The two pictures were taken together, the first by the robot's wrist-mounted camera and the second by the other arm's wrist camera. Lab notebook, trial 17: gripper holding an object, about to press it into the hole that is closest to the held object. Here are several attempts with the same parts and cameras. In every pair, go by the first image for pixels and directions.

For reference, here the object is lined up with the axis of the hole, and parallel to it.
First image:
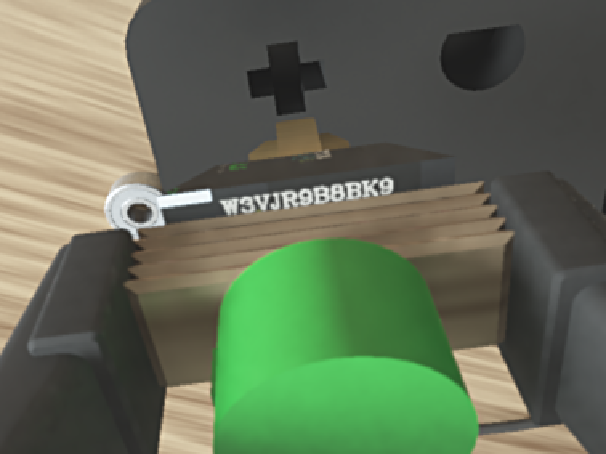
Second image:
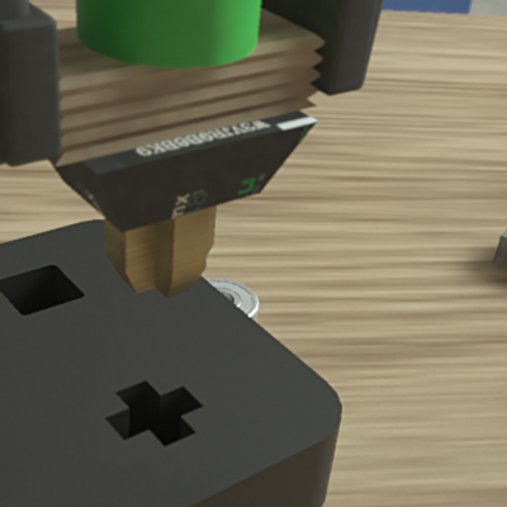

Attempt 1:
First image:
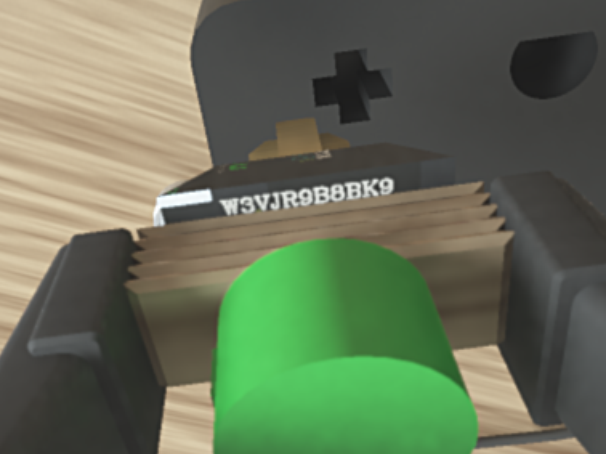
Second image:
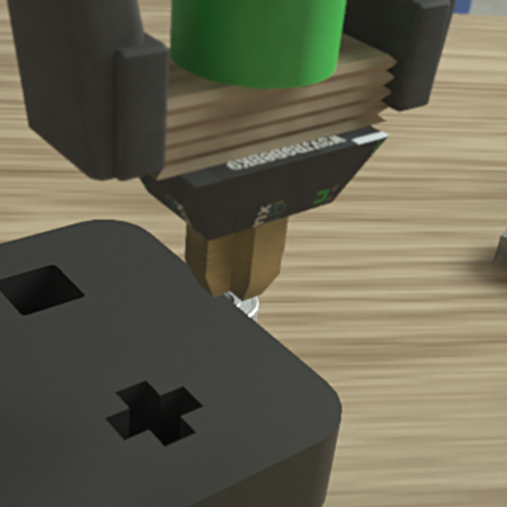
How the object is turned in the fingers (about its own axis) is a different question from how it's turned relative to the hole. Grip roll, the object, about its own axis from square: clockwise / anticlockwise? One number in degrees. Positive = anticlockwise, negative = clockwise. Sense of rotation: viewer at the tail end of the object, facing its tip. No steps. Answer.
0
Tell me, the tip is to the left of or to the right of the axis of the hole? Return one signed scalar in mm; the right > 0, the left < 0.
-12.2
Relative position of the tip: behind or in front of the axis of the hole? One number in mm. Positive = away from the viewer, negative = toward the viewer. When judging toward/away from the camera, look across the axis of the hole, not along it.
-3.9
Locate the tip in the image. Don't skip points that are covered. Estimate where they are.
[297, 147]
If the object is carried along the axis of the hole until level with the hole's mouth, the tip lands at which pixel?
[288, 87]
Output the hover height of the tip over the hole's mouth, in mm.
23.2 mm

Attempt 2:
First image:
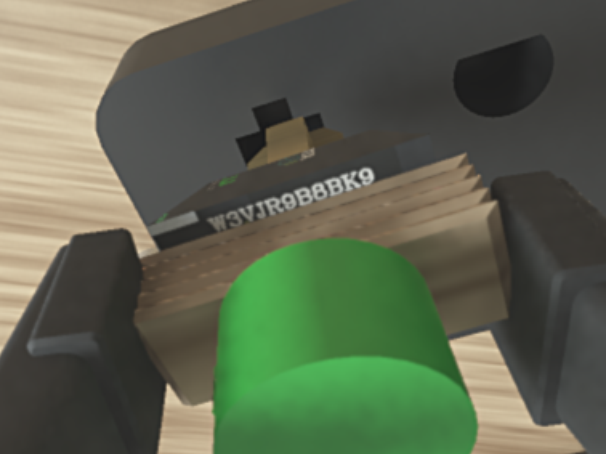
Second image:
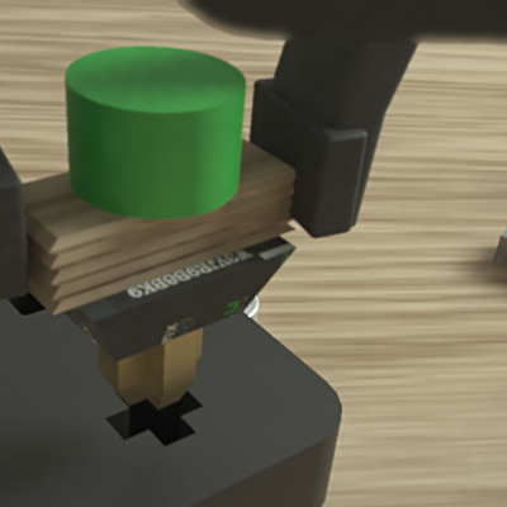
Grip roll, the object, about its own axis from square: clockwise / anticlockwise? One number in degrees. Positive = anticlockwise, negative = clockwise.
12
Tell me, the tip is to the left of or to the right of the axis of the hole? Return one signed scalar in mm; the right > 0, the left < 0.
2.4
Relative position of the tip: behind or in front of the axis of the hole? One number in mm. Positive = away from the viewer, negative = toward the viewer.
-3.5
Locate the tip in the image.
[297, 147]
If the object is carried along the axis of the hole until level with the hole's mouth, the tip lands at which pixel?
[293, 121]
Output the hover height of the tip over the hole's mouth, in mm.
9.1 mm

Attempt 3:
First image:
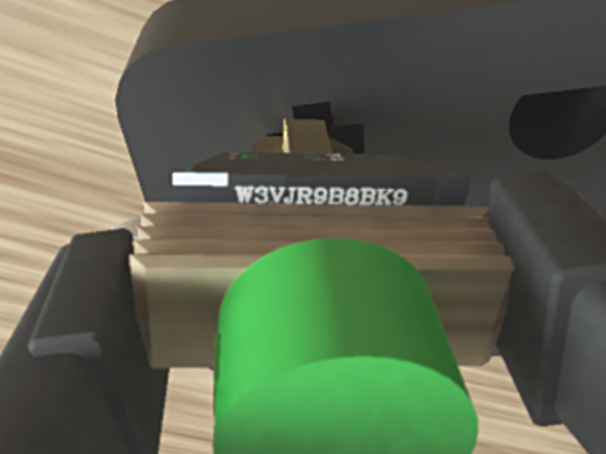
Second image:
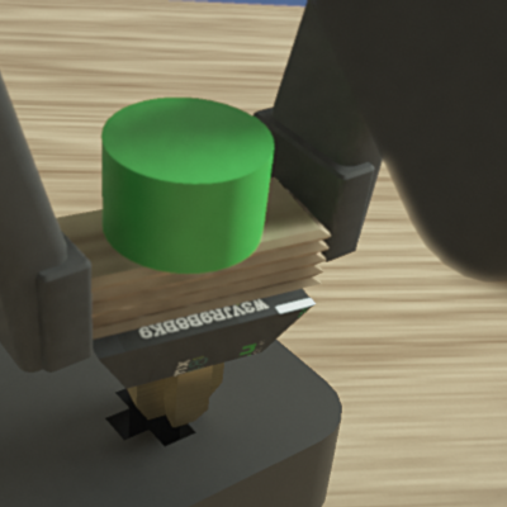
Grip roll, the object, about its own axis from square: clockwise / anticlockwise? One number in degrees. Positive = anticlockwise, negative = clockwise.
-10
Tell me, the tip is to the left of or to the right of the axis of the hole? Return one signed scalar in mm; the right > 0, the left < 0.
-2.9
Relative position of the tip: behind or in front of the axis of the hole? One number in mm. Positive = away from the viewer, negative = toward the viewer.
-0.6
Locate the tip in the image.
[298, 147]
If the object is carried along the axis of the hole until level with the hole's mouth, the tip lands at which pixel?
[297, 143]
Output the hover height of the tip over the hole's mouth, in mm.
1.1 mm
